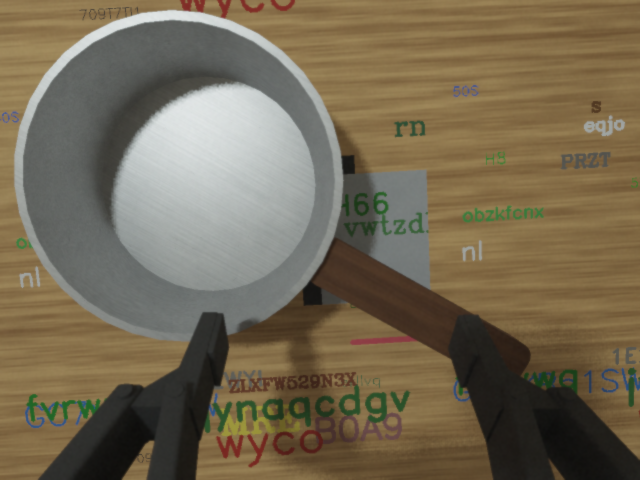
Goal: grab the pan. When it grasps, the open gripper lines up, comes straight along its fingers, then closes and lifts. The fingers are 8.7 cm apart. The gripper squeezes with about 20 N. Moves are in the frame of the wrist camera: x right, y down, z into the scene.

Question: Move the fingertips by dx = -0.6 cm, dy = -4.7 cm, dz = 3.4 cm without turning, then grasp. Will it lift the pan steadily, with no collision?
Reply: No.

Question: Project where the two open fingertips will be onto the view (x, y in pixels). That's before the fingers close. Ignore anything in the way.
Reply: [230, 214] and [416, 216]

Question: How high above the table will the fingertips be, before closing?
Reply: 3.3 cm
